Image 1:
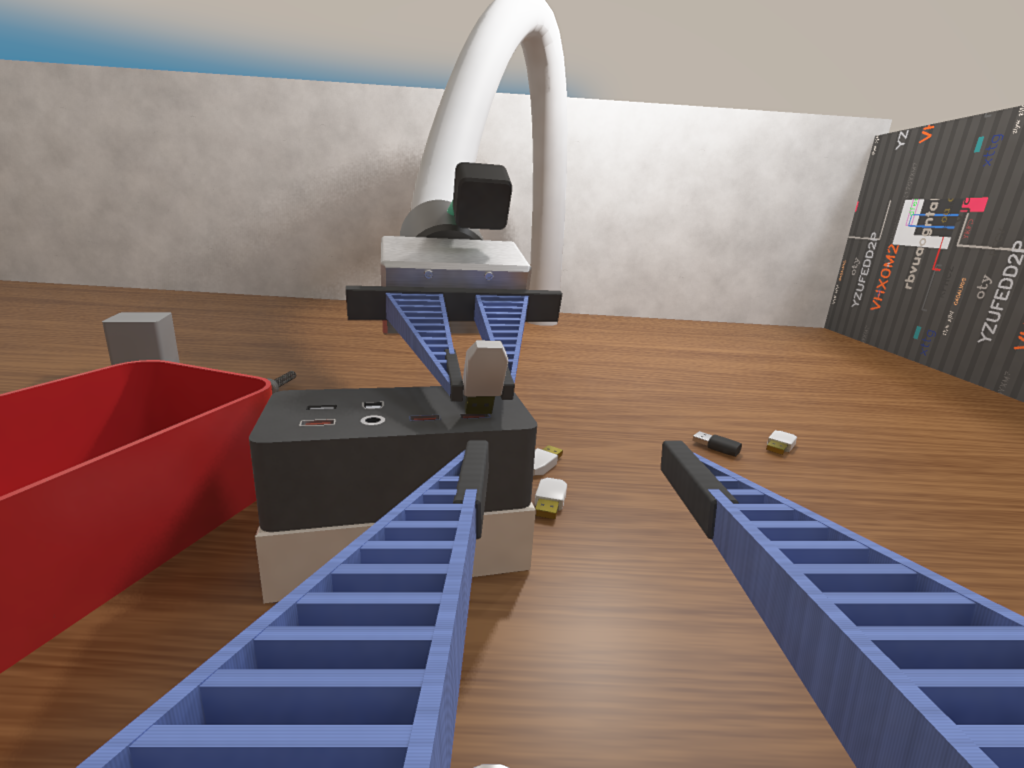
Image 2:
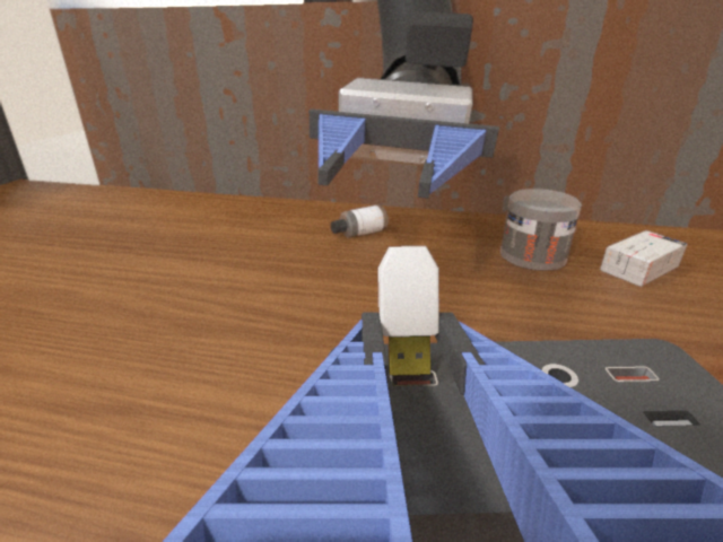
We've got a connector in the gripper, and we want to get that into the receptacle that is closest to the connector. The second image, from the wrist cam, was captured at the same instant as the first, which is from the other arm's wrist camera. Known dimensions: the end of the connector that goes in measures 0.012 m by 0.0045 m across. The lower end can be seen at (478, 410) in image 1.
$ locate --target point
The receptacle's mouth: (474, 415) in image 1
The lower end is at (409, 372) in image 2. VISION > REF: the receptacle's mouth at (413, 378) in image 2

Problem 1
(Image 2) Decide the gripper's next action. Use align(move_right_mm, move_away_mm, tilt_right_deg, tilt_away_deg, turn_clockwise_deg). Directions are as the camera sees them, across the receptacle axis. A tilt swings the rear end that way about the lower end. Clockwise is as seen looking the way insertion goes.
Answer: align(1.4, 0.2, 5, -21, -2)
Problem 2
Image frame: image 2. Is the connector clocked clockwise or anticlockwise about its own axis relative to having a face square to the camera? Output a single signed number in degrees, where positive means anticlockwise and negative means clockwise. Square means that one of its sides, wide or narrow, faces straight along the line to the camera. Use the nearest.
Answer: 7
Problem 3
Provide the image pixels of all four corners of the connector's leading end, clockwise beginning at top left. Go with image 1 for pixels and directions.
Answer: (464, 407), (490, 407), (492, 414), (465, 414)
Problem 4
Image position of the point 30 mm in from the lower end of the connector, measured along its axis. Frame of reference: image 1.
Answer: (487, 357)
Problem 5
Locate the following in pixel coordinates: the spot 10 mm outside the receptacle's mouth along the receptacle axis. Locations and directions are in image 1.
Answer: (475, 394)
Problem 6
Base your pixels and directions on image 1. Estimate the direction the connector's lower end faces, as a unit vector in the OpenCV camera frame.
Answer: [-0.16, 0.75, 0.64]
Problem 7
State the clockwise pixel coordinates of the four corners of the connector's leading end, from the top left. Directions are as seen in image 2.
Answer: (388, 370), (428, 369), (431, 374), (389, 375)
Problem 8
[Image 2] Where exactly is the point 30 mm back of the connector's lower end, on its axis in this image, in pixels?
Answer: (407, 271)
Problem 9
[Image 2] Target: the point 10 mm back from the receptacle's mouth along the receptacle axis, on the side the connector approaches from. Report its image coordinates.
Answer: (415, 351)
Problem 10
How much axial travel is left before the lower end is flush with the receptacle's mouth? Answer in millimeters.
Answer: 2.3 mm
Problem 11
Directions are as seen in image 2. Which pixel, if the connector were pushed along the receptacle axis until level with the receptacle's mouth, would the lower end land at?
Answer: (408, 378)
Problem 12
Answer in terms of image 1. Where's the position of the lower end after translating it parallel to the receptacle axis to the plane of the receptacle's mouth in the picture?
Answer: (478, 415)
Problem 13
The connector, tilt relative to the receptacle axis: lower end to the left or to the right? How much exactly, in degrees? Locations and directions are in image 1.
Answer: Left, 5°
